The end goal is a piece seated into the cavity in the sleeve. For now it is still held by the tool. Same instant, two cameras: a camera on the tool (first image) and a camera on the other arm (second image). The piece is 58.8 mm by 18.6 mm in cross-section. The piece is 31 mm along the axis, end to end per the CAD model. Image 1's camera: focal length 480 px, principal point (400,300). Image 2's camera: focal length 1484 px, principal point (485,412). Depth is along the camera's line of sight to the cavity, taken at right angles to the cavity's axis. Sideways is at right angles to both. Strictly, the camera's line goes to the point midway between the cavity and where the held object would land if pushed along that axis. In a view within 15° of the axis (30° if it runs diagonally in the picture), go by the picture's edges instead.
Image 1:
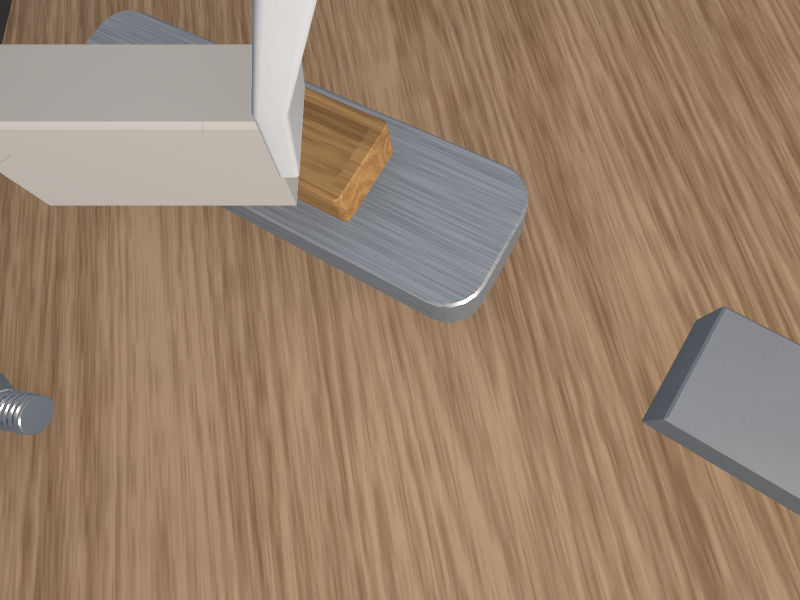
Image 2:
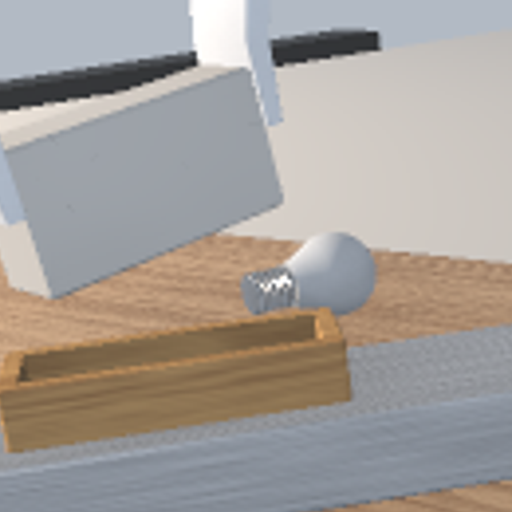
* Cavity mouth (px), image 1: (264,116)
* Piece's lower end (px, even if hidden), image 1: (180,172)
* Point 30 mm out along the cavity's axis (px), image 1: (212,31)
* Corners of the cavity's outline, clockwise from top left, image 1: (205,56), (369,128), (332,185), (168,106)
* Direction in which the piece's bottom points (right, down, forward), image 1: [0.00, 0.27, 0.96]
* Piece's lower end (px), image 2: (152,246)
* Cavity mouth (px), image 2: (171,346)
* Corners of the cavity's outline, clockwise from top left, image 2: (23,354), (313,313), (324,338), (15,383)
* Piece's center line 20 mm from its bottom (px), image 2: (126,157)
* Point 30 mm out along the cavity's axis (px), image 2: (147,200)
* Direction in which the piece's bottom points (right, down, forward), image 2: [0.19, 0.89, 0.41]
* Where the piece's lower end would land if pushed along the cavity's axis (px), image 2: (163,310)
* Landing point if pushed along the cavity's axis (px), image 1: (209,200)
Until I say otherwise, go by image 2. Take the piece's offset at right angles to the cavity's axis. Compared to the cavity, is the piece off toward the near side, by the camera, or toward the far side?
Toward the far side, 29.2 mm.
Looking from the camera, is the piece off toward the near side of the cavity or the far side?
Far side
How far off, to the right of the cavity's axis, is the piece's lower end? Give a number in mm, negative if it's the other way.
-0.4
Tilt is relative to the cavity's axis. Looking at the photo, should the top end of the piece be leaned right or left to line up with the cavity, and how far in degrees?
Right, 7°
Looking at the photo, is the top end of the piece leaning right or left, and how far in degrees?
Left, 7°
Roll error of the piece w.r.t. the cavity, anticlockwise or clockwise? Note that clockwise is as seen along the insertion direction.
Anticlockwise
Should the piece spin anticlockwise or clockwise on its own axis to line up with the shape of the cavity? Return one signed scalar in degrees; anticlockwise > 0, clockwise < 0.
-30
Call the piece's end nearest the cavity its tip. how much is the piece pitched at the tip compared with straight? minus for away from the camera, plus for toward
-3°
